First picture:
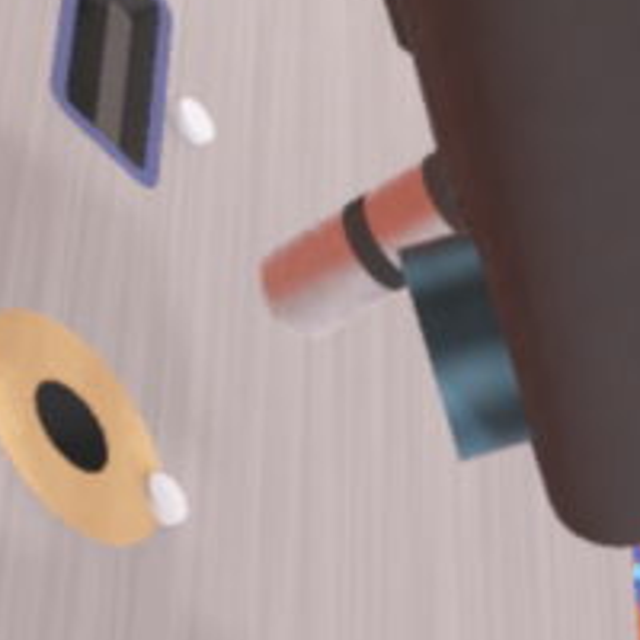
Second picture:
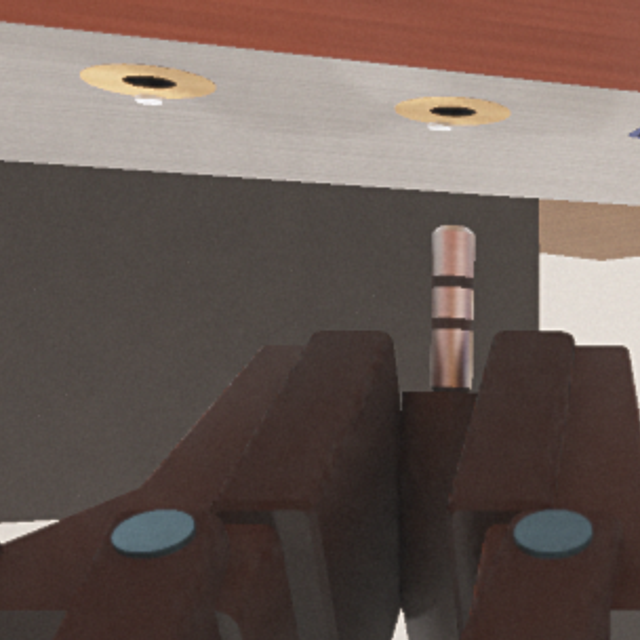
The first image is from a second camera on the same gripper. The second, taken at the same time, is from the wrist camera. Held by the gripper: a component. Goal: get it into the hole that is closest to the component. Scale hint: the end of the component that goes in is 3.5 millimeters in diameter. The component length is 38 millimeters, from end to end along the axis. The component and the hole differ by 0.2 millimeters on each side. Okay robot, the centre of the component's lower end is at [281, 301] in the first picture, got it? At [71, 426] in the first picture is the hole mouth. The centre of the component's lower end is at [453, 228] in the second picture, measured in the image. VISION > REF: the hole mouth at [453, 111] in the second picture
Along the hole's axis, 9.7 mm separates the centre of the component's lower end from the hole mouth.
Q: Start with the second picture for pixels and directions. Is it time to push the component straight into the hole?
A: Yes. It's lined up and straight, so slide it straight in.
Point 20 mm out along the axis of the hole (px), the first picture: [516, 158]
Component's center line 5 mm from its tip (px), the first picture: [392, 235]
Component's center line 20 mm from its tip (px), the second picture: [449, 464]
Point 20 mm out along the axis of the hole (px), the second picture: [456, 350]
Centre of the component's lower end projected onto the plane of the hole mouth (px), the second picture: [452, 111]
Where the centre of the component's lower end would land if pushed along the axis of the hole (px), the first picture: [71, 428]
